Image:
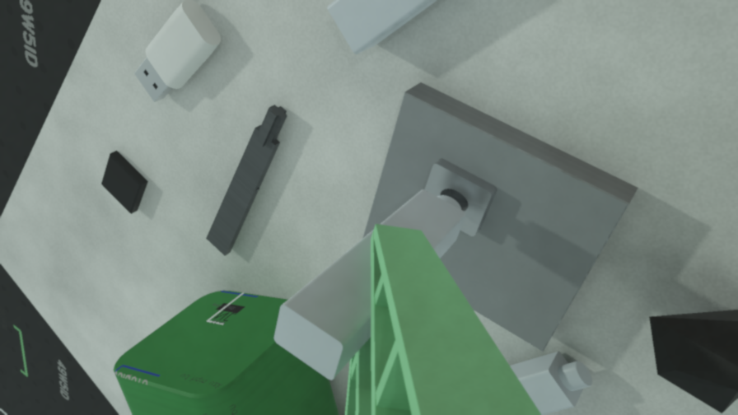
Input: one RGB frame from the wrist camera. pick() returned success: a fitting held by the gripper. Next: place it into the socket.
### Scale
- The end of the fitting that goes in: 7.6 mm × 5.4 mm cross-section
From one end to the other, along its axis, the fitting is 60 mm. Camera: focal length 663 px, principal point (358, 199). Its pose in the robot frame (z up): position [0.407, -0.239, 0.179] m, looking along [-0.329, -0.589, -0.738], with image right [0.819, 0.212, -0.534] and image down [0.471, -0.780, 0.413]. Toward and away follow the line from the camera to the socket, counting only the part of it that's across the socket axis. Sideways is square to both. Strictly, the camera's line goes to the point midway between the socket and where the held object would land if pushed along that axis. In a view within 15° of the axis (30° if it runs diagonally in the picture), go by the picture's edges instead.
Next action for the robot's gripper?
It's lined up and straight, so push it straight in.
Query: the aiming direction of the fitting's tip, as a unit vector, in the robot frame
[0.00, 0.00, -1.00]
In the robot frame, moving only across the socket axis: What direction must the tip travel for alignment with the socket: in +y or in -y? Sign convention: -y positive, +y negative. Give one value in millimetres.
0.0
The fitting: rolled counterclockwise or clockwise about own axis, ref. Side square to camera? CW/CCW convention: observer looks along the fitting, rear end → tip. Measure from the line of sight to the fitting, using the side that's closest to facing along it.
Counterclockwise
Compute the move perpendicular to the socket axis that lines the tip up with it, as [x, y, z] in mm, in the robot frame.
[0.0, 0.0, 0.0]
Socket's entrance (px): (454, 200)
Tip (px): (448, 205)
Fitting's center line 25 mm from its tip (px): (399, 253)
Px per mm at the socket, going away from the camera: 3.2
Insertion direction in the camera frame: [0.53, -0.41, 0.74]
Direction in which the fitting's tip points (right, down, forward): [0.53, -0.41, 0.74]
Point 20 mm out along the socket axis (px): (417, 236)
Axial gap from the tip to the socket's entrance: 3.2 mm
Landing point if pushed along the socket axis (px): (454, 200)
